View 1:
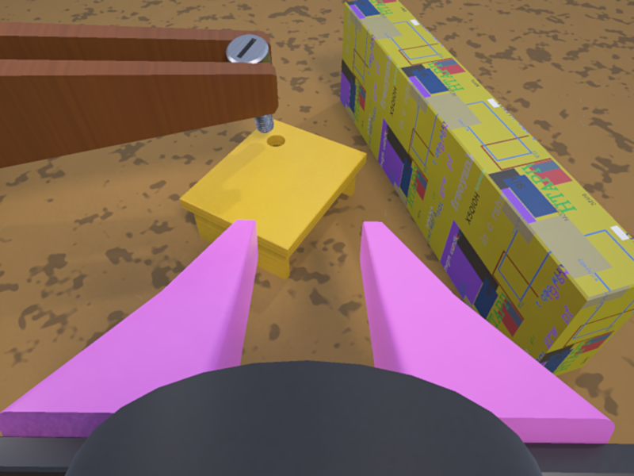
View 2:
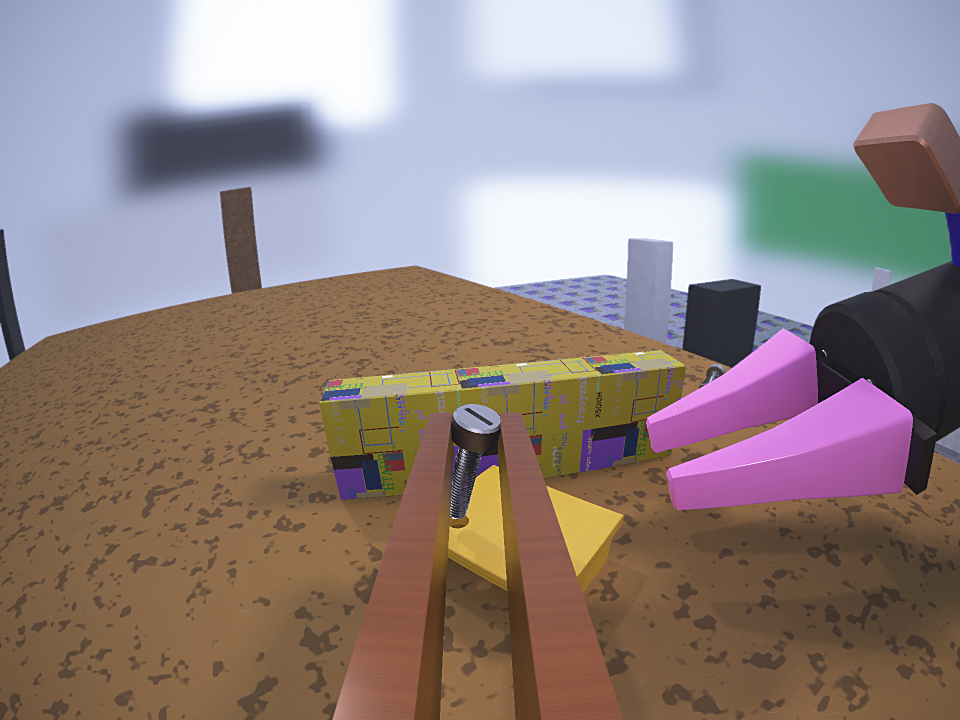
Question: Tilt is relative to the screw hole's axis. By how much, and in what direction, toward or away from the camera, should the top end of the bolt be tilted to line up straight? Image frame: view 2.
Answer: 7° away from the camera

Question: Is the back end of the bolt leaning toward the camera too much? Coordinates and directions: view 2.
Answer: Yes

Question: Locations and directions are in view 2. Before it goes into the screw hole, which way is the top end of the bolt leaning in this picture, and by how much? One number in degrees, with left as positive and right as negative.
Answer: -13°

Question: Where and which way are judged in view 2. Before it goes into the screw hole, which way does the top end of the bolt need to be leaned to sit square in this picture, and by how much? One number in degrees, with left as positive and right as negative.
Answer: 13°

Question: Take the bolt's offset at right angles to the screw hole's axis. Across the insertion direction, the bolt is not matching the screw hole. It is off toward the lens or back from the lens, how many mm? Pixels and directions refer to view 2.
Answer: Toward the lens, 4.1 mm.

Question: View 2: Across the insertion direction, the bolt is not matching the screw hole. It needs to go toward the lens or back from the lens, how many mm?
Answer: Back from the lens, 4.1 mm.

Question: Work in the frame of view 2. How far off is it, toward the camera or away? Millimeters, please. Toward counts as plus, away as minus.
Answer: +4.1 mm
